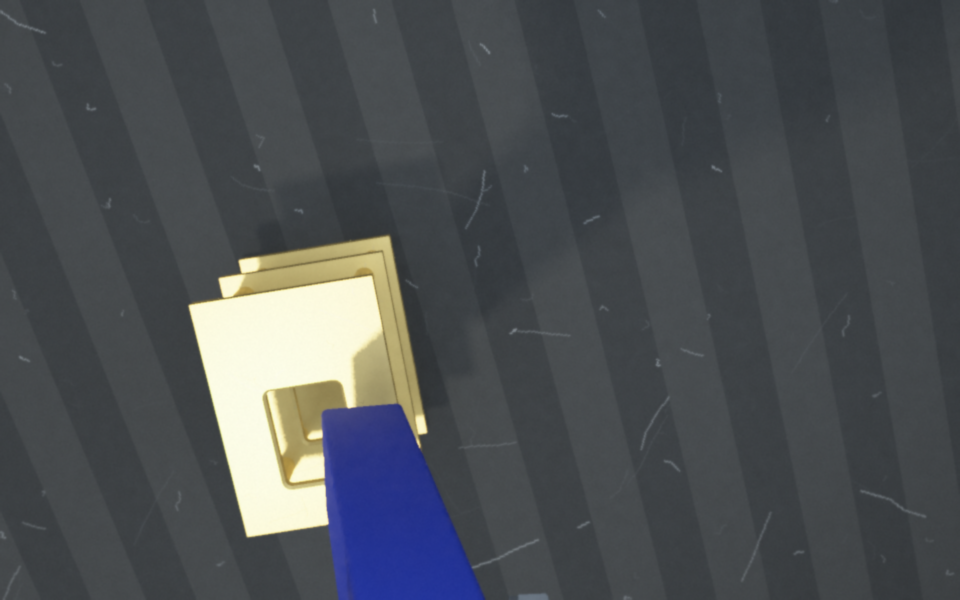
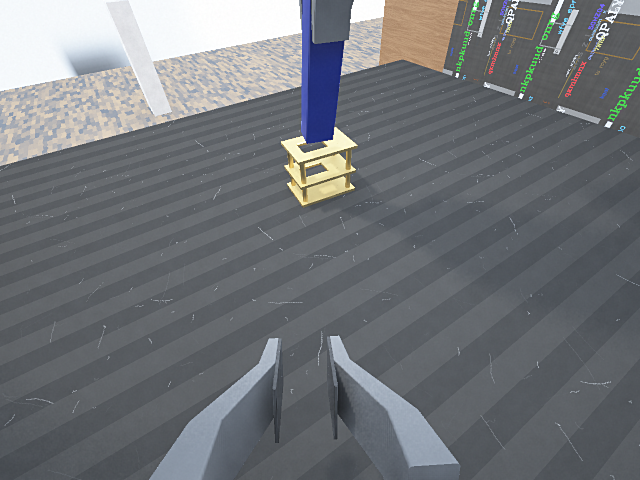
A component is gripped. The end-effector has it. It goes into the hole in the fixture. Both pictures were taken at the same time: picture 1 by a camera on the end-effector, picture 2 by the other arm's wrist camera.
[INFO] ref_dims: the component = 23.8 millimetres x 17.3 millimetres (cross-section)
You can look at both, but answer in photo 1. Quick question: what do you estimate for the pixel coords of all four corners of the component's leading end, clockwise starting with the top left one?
(320, 409), (402, 403), (405, 506), (326, 514)
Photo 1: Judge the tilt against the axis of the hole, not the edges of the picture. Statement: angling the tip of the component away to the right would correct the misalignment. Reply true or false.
true
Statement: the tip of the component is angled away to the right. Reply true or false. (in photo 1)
false
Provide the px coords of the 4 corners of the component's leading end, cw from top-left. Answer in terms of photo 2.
(300, 130), (327, 127), (333, 139), (306, 144)
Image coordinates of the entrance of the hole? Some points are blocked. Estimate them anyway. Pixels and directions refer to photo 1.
(312, 435)
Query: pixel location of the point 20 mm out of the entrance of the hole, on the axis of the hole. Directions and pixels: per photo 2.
(310, 123)
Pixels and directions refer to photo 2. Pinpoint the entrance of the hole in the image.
(312, 145)
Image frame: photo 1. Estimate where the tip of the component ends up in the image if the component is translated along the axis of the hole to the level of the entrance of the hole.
(371, 430)
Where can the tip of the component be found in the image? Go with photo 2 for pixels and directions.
(317, 135)
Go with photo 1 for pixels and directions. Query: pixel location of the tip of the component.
(364, 458)
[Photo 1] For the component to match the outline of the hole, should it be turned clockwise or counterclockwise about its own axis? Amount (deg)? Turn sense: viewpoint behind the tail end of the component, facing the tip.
9° counterclockwise
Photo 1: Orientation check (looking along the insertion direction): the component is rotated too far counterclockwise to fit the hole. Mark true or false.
False
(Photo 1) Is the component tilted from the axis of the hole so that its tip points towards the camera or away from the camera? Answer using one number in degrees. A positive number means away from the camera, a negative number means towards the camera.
6
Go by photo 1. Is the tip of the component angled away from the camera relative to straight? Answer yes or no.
yes
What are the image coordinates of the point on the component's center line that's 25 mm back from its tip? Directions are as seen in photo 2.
(318, 108)
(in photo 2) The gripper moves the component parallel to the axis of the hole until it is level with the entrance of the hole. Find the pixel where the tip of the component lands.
(317, 152)
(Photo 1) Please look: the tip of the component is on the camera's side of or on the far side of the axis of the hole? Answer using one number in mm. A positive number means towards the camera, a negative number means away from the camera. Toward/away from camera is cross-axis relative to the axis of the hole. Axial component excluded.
5.7
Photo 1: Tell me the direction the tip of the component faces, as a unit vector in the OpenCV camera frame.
[-0.22, -0.21, 0.95]
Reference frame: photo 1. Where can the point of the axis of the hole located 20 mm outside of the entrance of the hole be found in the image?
(296, 473)
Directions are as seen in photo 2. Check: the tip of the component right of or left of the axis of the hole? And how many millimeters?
4.7 mm right
